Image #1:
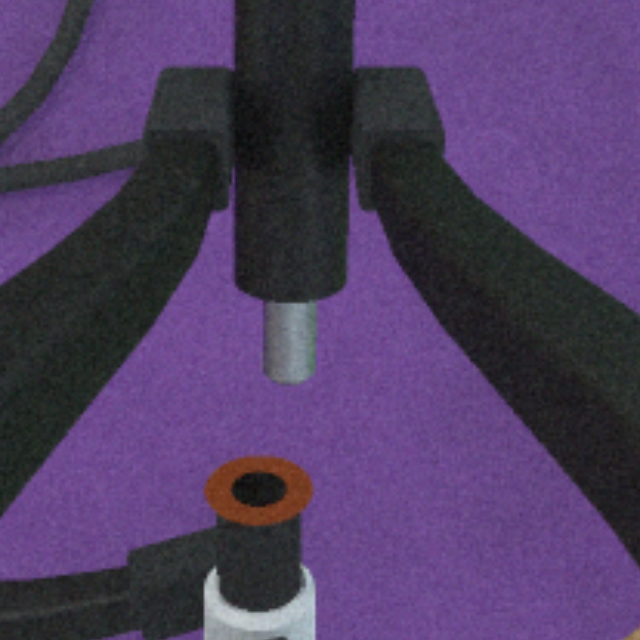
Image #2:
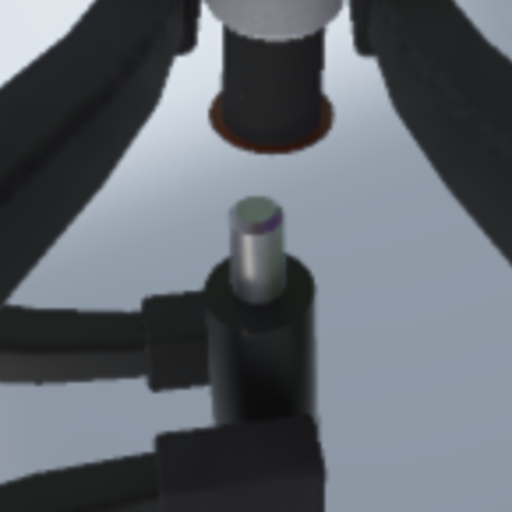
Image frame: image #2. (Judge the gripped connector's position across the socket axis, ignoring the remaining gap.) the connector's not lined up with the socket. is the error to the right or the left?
to the left

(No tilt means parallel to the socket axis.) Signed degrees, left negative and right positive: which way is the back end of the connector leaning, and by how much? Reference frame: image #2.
+3°

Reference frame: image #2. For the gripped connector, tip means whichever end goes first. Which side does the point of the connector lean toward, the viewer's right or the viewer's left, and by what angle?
The viewer's left, 3°

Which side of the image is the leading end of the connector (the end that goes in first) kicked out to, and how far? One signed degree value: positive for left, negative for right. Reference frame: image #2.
3°

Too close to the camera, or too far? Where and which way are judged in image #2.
Too far.

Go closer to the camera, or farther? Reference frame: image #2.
Closer.

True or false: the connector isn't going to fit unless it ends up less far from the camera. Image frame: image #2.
True
